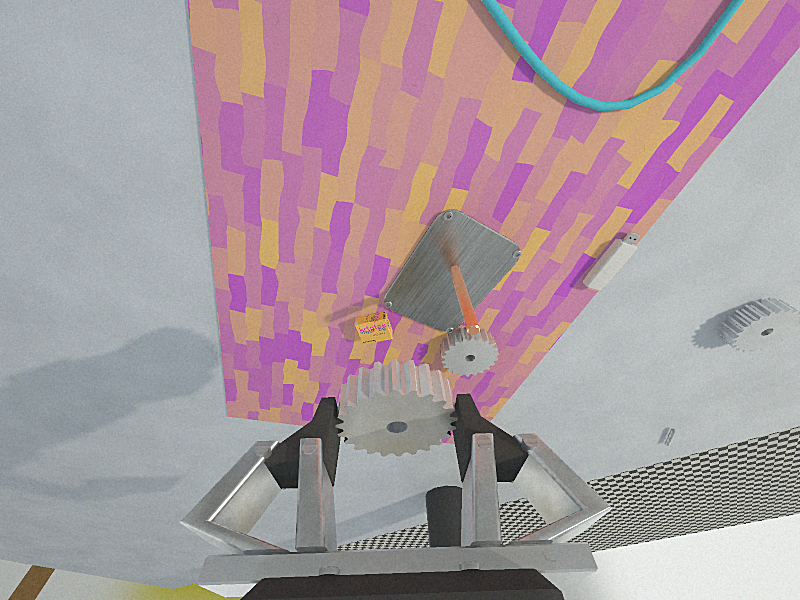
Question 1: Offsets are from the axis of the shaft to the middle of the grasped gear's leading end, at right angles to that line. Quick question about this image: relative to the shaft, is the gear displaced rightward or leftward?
It's displaced leftward.
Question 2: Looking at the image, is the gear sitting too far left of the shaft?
Yes
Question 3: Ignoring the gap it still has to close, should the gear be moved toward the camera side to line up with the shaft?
No
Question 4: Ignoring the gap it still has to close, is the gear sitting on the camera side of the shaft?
Yes
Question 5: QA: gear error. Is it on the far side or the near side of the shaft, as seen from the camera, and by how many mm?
Near side, 10.4 mm
